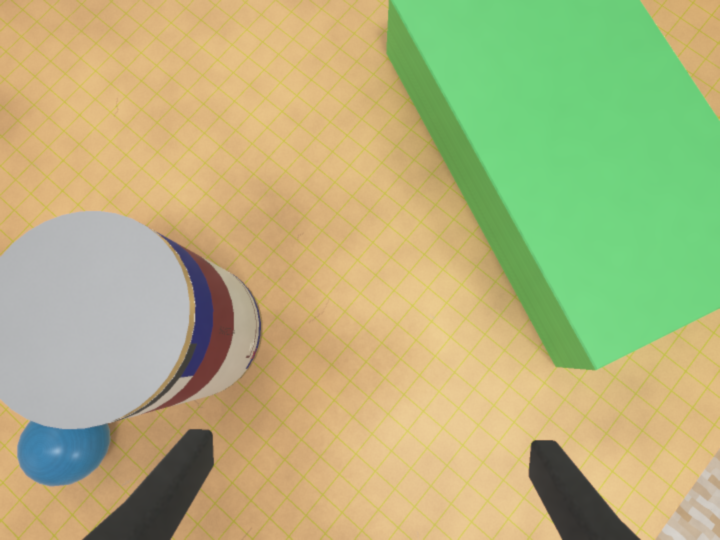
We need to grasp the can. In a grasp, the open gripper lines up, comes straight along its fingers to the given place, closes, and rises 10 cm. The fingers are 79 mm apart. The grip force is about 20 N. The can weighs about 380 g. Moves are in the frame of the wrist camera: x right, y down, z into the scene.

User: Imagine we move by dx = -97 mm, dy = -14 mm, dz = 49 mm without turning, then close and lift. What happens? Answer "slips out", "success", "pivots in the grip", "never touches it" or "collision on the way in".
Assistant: success
